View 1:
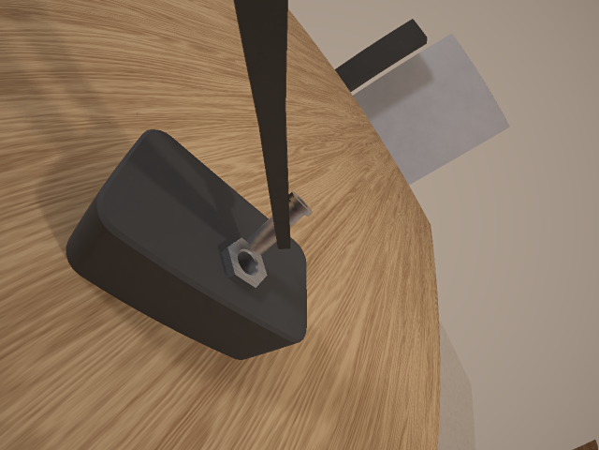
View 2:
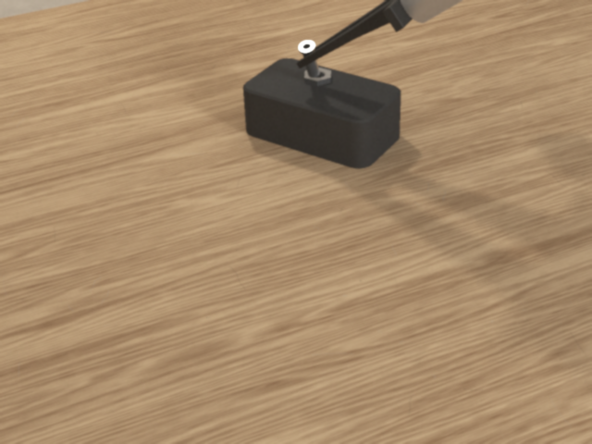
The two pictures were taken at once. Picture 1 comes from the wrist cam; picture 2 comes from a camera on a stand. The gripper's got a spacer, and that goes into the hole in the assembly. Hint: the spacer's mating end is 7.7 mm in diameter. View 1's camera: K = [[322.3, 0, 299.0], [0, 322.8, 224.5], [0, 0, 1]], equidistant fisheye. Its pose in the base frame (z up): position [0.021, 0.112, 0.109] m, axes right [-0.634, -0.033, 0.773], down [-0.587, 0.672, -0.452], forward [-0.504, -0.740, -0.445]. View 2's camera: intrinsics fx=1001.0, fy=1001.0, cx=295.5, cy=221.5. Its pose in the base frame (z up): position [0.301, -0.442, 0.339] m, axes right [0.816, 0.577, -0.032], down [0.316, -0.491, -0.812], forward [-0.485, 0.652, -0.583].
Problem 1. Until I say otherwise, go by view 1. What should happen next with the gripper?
Swing the spacer's rear end 12° down in the image and 15° towards the camera, pivoting on its leading end. Move the spacer 3.5 mm down in the image and 4.1 mm towards the camera. Then push it straight in.
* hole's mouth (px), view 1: [248, 262]
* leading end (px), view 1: [255, 246]
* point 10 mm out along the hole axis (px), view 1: [268, 250]
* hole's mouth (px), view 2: [317, 74]
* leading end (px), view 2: [313, 73]
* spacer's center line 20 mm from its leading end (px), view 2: [307, 50]
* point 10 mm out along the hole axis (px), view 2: [317, 60]
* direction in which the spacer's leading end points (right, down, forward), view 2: [0.20, 0.59, 0.78]
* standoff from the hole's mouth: 3.1 mm
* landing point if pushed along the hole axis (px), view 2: [313, 77]
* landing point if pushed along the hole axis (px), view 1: [249, 250]
